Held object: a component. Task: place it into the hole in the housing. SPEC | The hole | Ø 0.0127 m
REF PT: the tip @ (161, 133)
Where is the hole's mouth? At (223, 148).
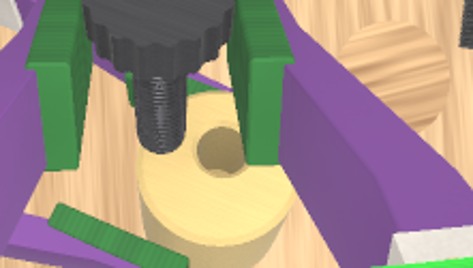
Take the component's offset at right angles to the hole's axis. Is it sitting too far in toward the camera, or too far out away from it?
Too far out away from it

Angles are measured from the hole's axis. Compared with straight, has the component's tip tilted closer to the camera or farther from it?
Closer to the camera.
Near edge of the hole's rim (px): (221, 173)
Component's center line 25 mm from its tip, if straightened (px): (160, 89)
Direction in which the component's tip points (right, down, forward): [-0.02, 0.62, 0.78]
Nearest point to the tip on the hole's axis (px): (223, 147)
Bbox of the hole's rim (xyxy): [197, 124, 249, 173]
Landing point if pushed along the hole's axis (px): (161, 134)
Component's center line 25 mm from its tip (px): (160, 78)
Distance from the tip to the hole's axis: 15.4 mm
